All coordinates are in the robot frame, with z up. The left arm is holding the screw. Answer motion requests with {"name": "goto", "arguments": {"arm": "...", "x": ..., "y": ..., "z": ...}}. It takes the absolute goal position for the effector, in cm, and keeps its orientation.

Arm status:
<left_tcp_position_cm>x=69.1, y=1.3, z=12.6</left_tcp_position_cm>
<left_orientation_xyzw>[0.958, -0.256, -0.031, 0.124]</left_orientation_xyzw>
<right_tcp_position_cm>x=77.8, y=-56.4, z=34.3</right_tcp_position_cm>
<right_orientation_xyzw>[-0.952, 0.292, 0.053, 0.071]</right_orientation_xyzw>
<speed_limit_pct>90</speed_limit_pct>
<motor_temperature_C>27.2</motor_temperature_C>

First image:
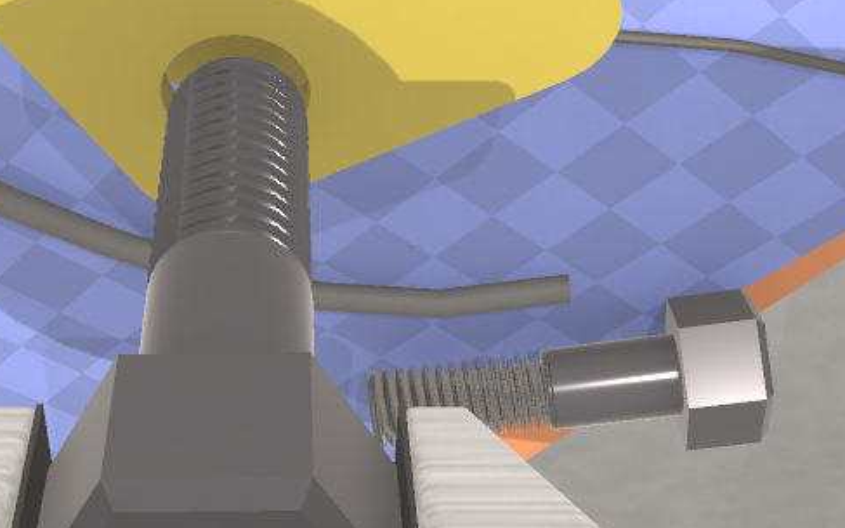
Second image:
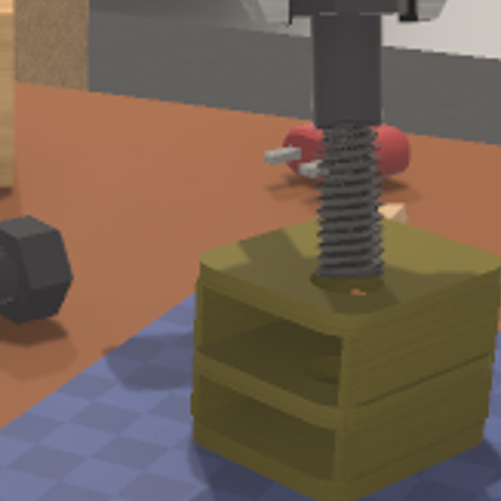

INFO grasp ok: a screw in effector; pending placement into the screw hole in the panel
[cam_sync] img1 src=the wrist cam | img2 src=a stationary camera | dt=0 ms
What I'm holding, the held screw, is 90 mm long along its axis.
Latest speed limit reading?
90%
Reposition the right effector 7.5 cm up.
{"name": "goto", "arguments": {"arm": "right", "x": 77.8, "y": -56.4, "z": 41.8}}
